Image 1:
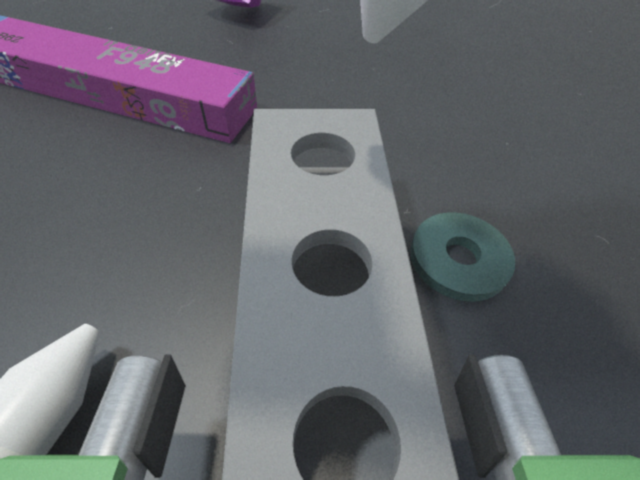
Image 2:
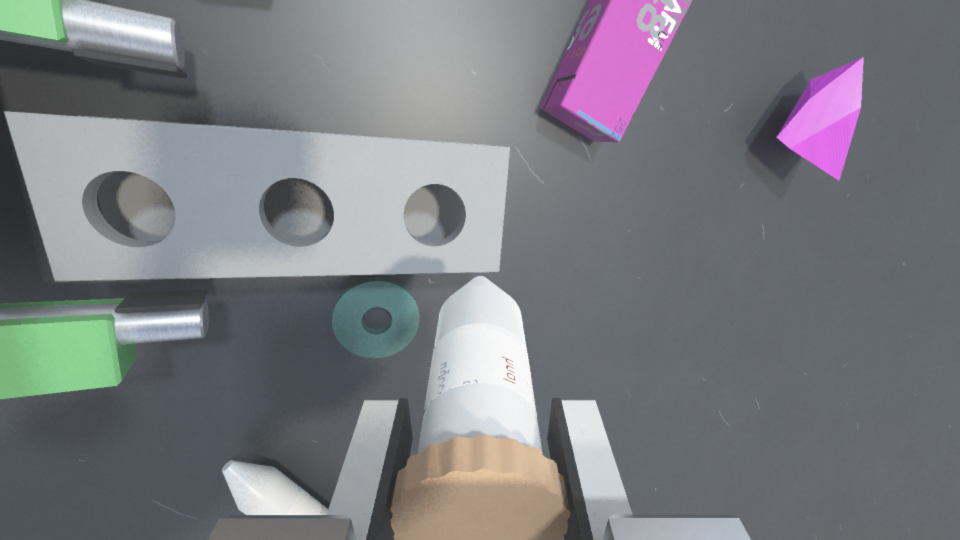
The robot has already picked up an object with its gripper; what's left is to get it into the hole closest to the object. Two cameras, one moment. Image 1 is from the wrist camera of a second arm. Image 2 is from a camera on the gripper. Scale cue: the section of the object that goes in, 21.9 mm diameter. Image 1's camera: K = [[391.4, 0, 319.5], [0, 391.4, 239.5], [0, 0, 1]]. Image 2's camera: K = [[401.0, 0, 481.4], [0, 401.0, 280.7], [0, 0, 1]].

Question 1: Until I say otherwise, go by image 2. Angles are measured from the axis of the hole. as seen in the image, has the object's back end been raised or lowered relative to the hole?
it's been lowered.
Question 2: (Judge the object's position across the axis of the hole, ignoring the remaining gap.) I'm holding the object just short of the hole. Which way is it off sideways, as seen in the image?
Right.
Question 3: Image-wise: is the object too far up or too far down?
Too far down
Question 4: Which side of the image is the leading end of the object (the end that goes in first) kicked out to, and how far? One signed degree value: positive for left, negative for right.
-15°
